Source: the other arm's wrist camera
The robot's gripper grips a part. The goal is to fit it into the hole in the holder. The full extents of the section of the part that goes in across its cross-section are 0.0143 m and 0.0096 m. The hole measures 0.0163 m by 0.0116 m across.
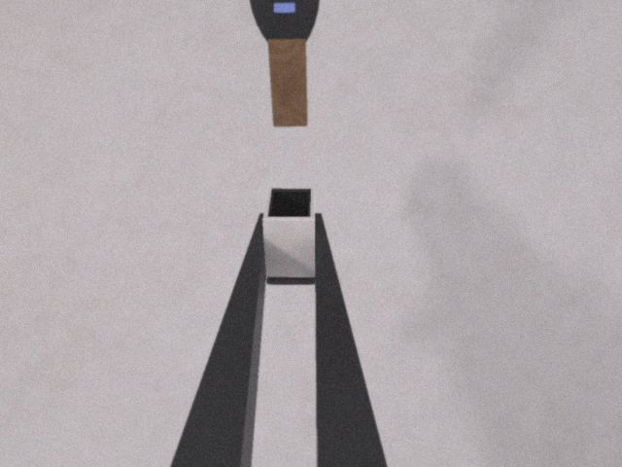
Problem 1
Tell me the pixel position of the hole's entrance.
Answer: [290, 202]
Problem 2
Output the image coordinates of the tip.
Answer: [291, 117]
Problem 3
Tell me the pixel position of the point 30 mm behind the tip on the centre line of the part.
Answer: [286, 5]
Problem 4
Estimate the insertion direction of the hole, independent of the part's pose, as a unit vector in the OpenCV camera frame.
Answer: [0.00, 0.83, 0.56]
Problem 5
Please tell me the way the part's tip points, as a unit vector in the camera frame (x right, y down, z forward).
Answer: [0.02, 0.81, 0.58]
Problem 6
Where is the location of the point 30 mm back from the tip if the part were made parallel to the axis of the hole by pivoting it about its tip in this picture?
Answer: [288, 4]
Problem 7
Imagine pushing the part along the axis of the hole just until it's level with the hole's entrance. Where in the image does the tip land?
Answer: [292, 200]
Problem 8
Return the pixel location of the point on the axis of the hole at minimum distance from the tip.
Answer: [288, 118]
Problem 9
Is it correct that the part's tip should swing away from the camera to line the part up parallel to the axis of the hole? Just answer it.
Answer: no
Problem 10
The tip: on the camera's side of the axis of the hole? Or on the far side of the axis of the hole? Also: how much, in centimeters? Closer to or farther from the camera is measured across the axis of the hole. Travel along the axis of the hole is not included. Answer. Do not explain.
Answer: far side, 0.08 cm
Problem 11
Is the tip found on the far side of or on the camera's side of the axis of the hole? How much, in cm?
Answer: far side, 0.08 cm
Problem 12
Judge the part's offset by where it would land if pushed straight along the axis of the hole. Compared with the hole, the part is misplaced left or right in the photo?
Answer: Right
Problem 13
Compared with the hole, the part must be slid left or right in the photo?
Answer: Left
